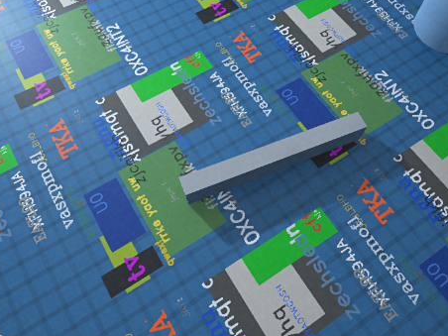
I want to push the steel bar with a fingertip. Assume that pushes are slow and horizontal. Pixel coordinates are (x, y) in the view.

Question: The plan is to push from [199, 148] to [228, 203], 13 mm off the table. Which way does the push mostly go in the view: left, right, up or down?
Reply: down

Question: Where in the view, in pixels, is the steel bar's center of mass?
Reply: [275, 156]

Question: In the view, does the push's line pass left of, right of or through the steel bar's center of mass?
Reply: Left of it

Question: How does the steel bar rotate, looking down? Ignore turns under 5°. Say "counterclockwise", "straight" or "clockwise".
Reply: counterclockwise
